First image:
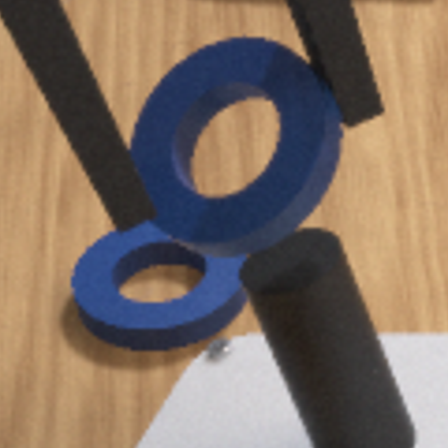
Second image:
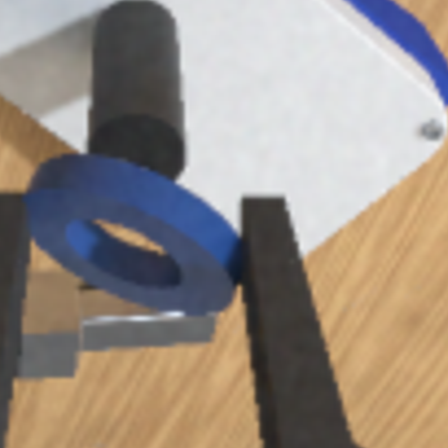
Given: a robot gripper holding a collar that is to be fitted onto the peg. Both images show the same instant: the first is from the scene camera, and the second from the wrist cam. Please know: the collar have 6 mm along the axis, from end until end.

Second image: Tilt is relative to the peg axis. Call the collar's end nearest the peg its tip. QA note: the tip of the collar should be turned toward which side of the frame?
Left
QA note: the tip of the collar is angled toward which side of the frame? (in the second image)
Right
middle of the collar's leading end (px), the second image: [137, 219]
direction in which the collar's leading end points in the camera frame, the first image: [0.35, 0.28, 0.90]
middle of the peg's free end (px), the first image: [290, 260]
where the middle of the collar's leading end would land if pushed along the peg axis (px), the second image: [137, 142]
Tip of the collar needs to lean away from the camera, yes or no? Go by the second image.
Yes
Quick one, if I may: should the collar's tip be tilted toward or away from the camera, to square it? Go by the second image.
Away
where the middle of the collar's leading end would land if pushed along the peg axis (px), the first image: [285, 252]
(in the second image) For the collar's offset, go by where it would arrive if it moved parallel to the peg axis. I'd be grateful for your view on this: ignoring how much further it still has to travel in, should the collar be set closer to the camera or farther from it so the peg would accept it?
farther
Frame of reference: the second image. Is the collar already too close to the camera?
Yes
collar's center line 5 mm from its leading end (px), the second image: [124, 250]
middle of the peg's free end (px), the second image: [136, 156]
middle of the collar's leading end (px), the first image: [244, 154]
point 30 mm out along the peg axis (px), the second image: [136, 296]
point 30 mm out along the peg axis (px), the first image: [221, 94]
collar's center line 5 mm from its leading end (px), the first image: [227, 141]
